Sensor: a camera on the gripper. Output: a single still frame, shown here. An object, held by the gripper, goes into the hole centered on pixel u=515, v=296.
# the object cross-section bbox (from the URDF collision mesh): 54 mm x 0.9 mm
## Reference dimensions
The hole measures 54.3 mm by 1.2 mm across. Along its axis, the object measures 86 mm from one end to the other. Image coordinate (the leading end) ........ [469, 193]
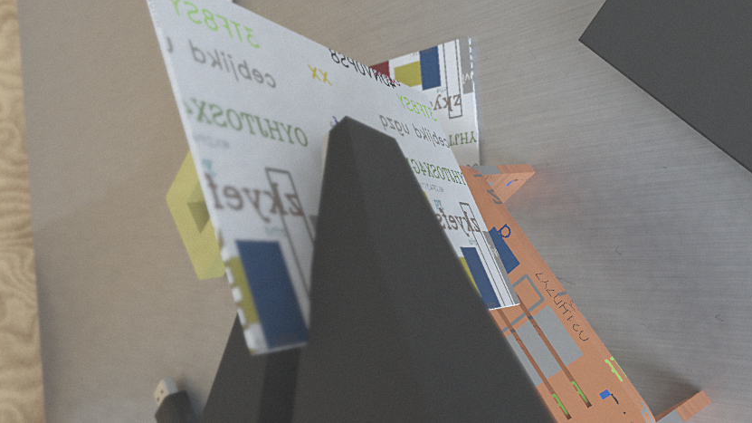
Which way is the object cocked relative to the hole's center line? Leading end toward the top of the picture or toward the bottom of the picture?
Down

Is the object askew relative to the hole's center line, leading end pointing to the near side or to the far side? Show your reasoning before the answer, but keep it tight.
Leading end at [469, 193]
50 mm back along its center line: [352, 168]
If it were straight, that would be at [297, 207]
The difference has a component of 51.4 px to the near side
At about 3.78 px/mm, that's 51.4 / 3.78 = 13.6 mm
Its rear end leans asin(13.6 / 50) = 16° that way, so its leading end points to the far side
=> Far side

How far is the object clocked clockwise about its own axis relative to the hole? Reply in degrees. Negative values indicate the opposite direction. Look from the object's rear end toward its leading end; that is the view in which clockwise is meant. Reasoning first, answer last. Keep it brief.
Across its leading end, its midline runs from [427, 100] to [516, 298]
Matched to the hole, that would run from [411, 113] to [536, 286]
So it's rolled about 12° clockwise
=> +12

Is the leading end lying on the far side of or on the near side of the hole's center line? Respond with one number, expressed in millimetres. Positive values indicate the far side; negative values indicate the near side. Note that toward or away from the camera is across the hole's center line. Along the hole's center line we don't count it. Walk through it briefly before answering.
Leading end at [469, 193], hole at [515, 296]
Gap along the axis ≈ 5.4 mm
Pushed straight in, it lands at [483, 192]
Its miss has a component of 10.9 px to the far side
Scale that way ≈ 3.57 px/mm
Offset = 10.9 / 3.57 = 3.1 mm
=> +3.1

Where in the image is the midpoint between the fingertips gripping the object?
[338, 151]

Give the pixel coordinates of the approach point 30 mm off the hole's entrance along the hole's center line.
[429, 320]

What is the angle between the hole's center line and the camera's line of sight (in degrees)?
35°

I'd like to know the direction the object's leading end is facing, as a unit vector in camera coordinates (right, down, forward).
[0.54, 0.10, 0.83]

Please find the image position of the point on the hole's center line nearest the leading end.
[502, 300]
